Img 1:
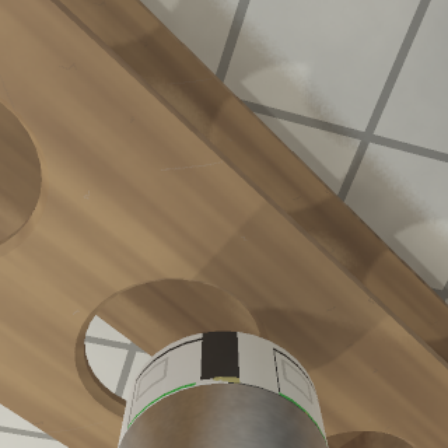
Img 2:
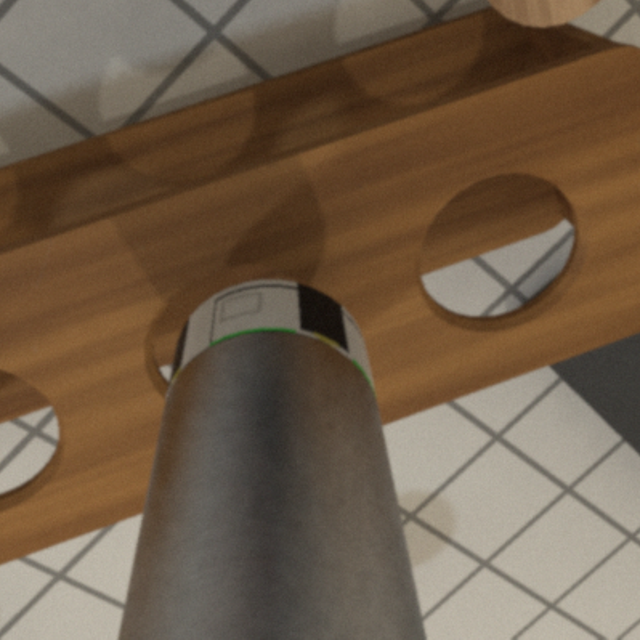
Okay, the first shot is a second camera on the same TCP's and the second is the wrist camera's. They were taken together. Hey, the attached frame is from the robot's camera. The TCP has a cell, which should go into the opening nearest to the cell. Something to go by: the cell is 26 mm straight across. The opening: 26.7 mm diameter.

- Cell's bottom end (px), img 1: (222, 412)
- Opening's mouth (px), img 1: (173, 357)
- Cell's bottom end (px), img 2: (270, 361)
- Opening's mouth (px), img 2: (240, 346)
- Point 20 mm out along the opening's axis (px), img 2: (257, 460)
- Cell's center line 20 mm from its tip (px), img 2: (271, 497)
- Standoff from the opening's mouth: 10.4 mm
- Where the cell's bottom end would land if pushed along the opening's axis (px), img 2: (260, 311)
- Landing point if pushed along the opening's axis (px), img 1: (218, 355)
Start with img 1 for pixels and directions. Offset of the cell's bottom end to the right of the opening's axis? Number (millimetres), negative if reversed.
6.8
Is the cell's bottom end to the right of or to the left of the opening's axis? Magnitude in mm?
6.8 mm right
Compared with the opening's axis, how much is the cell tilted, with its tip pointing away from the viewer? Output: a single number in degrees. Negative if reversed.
8
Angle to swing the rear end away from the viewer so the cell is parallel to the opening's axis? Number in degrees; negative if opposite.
8
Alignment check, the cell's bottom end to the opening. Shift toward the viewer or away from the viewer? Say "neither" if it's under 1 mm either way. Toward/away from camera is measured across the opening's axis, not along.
neither
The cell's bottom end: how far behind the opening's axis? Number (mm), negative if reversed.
0.1
